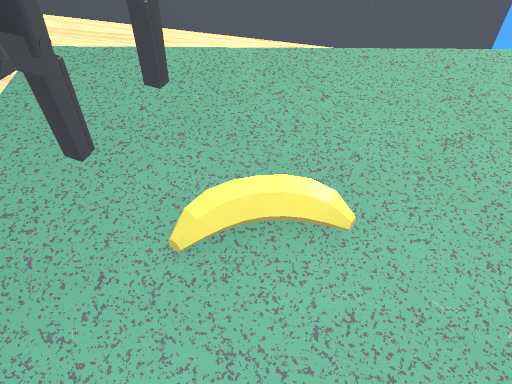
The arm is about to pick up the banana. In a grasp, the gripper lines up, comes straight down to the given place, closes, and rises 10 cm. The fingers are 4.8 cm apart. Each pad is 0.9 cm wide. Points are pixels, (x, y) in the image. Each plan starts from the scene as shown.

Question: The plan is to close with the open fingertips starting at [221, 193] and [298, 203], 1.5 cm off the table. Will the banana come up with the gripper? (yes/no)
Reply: no

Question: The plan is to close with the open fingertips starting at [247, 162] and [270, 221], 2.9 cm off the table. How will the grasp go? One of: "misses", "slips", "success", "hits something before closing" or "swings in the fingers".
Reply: misses
